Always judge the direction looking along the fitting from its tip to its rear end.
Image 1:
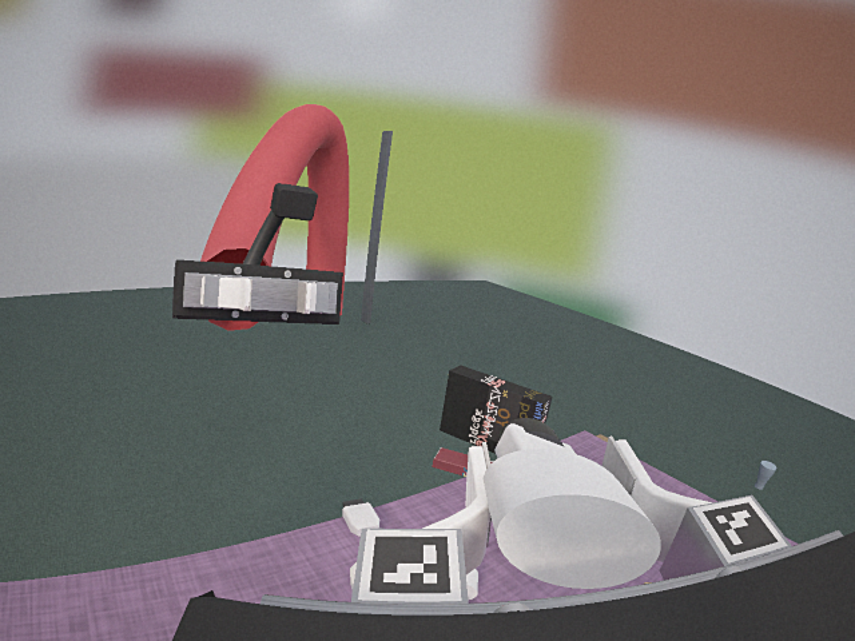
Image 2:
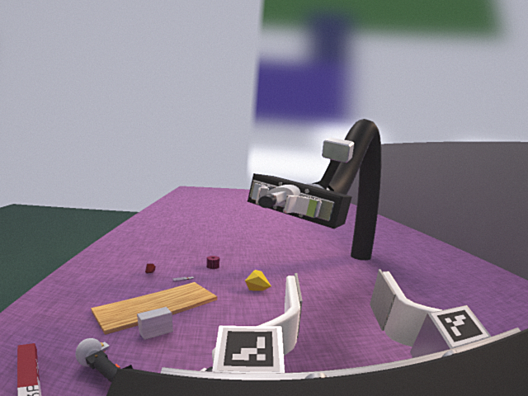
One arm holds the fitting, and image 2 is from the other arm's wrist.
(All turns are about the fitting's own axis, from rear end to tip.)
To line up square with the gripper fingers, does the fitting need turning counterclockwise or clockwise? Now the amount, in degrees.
clockwise, 24°
